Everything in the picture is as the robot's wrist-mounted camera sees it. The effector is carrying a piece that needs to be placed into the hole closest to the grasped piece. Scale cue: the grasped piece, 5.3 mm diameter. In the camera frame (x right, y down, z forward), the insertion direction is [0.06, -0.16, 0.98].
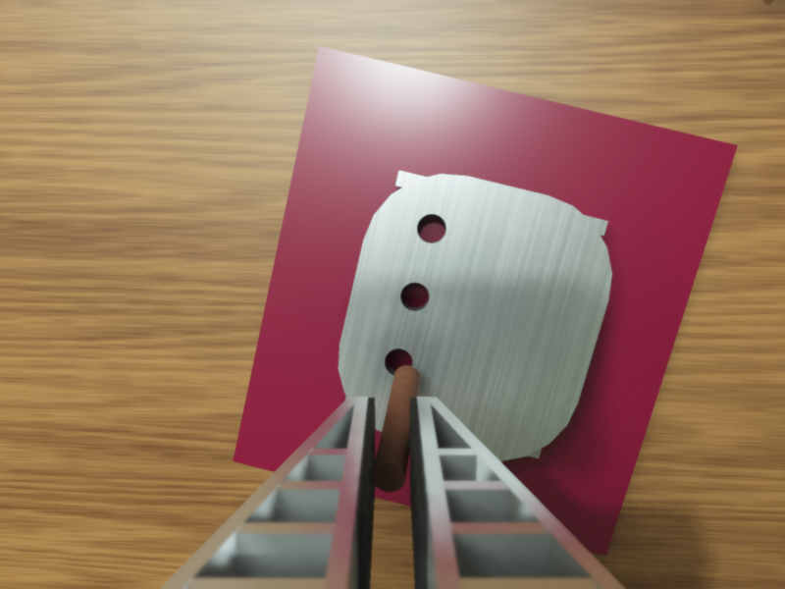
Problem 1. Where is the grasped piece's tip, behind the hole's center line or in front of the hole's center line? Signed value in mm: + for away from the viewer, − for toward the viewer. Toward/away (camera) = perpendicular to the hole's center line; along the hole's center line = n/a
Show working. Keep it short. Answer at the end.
Leading end at (407, 377), hole at (398, 362)
Gap along the axis ≈ 1.6 mm
Pushed straight in, it lands at (407, 375)
Its miss has a component of 10.9 px away from the viewer
Scale that way ≈ 4.76 px/mm
Offset = 10.9 / 4.76 = 2.3 mm
=> 2.3
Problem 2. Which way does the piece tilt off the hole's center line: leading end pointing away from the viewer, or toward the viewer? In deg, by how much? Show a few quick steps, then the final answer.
If it were straight, the piece would be seen about 16° from end-on
It's seen about 28° from end-on
Its rear end leans 28 - 16 = 12° away from the viewer, so its leading end points toward the viewer
=> Toward, 12°
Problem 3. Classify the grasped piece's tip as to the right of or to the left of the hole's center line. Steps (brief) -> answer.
Leading end at (407, 377), hole at (398, 362)
Gap along the axis ≈ 1.6 mm
Pushed straight in, it lands at (407, 375)
Its miss has a component of 11.1 px to the right
Scale that way ≈ 4.92 px/mm
Offset = 11.1 / 4.92 = 2.3 mm
=> Right
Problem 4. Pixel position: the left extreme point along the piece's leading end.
(394, 374)
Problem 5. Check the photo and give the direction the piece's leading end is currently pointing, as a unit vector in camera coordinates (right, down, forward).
[0.11, -0.35, 0.93]
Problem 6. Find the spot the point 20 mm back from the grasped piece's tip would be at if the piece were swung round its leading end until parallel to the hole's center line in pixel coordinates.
(402, 410)
